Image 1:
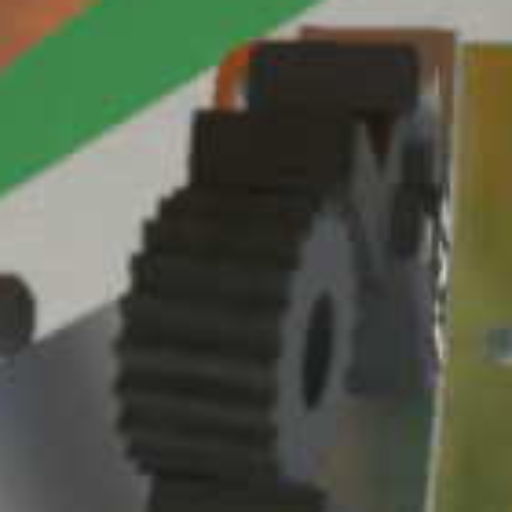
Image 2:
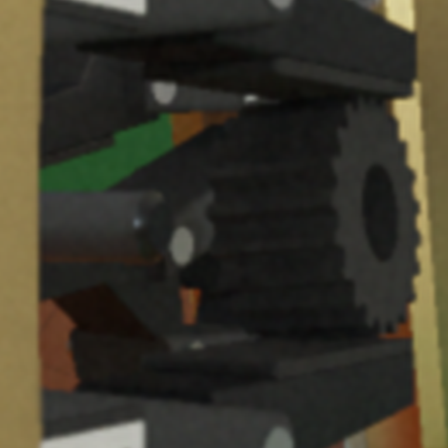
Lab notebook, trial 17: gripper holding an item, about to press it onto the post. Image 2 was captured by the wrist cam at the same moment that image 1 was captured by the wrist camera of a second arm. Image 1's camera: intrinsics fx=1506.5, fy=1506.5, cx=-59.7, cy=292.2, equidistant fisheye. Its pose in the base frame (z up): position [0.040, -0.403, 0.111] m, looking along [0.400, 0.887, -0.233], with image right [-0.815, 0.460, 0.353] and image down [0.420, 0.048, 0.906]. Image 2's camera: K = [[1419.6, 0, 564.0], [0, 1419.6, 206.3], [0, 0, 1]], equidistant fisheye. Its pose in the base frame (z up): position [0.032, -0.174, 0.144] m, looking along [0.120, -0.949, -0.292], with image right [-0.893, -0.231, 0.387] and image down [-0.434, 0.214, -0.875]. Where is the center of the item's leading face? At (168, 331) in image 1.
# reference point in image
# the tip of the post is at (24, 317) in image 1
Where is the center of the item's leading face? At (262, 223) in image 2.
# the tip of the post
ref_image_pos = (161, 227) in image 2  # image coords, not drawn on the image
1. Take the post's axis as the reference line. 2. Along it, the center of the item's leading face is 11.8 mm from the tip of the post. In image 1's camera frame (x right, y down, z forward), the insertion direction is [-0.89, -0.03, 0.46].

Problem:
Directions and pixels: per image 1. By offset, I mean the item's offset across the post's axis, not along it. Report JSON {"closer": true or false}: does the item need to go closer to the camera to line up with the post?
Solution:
{"closer": true}
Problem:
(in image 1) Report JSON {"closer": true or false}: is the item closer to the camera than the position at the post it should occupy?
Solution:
{"closer": false}
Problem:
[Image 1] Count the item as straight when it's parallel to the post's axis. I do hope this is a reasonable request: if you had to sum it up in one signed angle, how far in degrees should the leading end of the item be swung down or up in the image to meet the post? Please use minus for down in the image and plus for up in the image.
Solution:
-5°
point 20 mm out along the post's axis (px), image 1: (266, 326)
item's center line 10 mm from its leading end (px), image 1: (291, 347)
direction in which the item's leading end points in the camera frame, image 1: [-0.87, -0.11, 0.48]
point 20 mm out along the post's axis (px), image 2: (346, 228)
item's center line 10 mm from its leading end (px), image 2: (359, 214)
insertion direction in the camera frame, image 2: [-0.97, 0.00, 0.24]
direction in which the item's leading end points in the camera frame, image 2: [-0.97, 0.09, 0.23]
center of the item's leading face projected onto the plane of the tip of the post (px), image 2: (155, 223)
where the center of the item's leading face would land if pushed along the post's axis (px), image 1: (30, 326)
